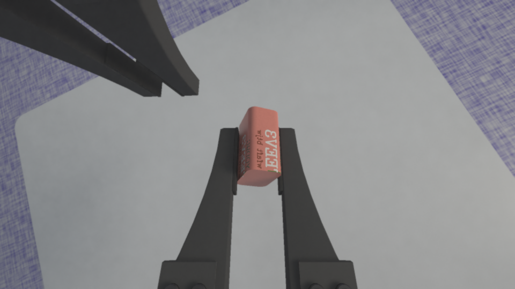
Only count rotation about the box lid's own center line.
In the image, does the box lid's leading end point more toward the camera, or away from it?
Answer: Away
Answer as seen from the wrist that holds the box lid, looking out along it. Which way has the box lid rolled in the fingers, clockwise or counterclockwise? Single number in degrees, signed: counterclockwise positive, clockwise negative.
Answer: -20
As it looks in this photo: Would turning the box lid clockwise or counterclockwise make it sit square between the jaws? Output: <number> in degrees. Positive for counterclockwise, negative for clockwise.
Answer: 20
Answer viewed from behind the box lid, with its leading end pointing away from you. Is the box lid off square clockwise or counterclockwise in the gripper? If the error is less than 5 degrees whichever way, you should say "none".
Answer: Clockwise
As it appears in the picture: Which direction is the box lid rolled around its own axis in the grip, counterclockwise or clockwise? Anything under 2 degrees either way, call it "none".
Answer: Clockwise
